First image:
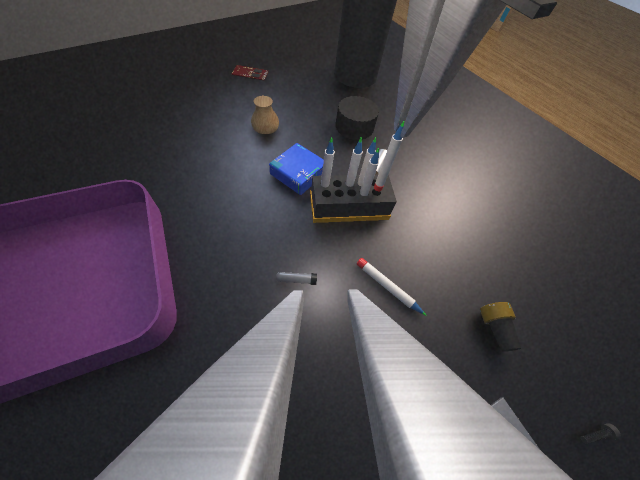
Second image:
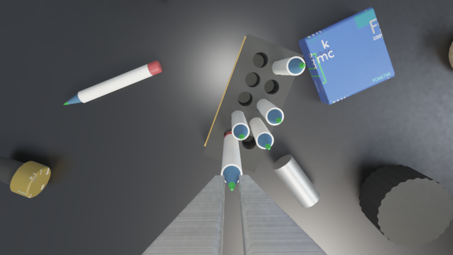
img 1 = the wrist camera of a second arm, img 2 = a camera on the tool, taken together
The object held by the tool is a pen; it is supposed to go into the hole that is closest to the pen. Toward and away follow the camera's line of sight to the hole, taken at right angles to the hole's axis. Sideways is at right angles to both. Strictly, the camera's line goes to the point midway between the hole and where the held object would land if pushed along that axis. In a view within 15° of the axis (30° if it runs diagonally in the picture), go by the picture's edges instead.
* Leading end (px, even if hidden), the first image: (377, 188)
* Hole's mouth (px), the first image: (376, 192)
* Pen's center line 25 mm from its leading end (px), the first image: (383, 172)
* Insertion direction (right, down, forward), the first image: [-0.08, 0.51, 0.85]
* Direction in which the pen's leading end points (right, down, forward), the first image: [-0.08, 0.51, 0.85]
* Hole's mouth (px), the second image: (230, 135)
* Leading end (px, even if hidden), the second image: (231, 137)
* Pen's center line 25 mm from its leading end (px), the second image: (231, 147)
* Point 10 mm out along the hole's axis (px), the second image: (231, 138)
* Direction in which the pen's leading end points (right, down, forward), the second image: [0.01, -0.20, 0.98]
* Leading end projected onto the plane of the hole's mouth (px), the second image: (230, 135)
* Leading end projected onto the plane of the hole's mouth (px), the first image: (376, 192)

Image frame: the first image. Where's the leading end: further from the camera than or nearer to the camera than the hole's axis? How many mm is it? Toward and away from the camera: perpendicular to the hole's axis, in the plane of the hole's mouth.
0.1 mm further

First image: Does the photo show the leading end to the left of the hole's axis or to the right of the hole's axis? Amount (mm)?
0.1 mm right
